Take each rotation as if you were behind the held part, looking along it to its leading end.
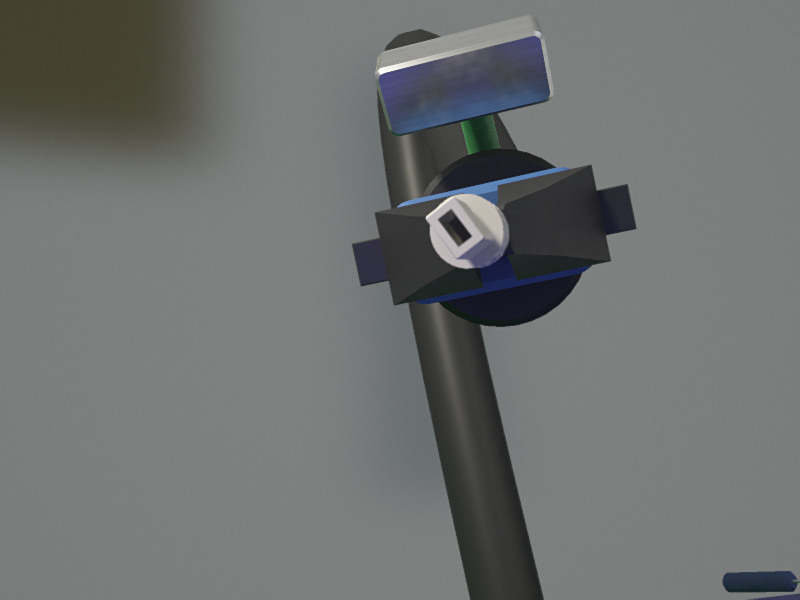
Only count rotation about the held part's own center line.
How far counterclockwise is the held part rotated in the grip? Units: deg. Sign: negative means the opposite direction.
-26

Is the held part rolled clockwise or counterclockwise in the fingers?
Clockwise
